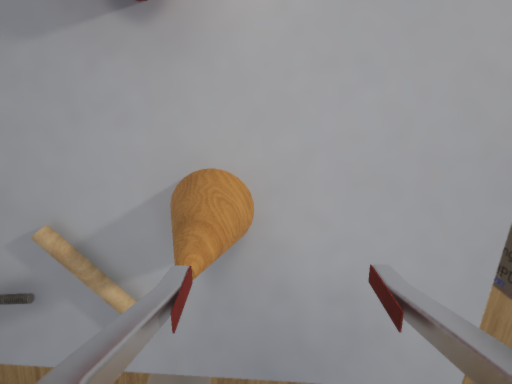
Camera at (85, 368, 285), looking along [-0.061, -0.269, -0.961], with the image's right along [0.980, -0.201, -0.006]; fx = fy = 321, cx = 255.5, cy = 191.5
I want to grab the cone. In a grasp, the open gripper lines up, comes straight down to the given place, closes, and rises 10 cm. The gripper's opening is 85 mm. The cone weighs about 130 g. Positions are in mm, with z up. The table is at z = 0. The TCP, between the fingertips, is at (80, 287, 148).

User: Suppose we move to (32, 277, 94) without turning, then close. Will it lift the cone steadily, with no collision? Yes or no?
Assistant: Yes
